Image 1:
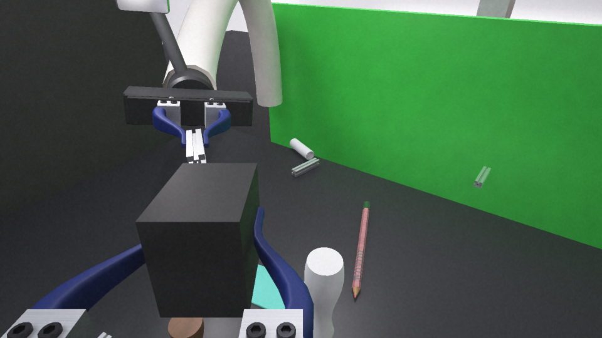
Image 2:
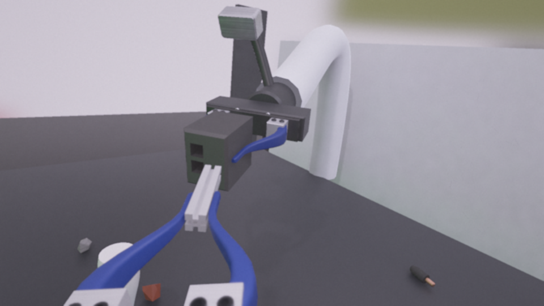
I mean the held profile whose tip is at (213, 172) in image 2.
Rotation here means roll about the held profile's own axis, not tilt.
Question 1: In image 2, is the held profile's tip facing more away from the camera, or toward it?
away

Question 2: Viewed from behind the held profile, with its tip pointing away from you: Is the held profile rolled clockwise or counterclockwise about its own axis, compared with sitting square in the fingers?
clockwise

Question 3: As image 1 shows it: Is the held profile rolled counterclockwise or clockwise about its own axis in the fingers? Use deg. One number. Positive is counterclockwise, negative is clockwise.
9
